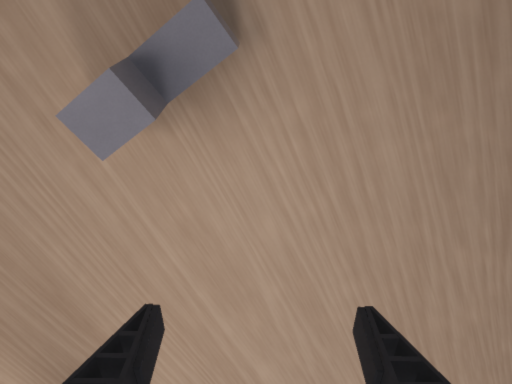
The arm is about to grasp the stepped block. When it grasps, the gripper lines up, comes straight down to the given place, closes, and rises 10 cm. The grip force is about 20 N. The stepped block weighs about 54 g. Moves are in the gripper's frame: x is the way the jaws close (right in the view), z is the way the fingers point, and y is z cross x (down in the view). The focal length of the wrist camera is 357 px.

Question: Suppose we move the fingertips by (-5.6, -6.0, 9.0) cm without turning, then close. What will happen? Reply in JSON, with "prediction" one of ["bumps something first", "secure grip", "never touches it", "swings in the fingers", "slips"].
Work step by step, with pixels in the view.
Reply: Open fingertips: (74, 77) and (211, 78)
Their height above the table: 2.0 cm
Way in: clear.
The fingers overlap it by 2.1 cm from their tips.
They meet a corner or a slope.
That's too steep for friction to hold.
Answer: {"prediction": "slips"}
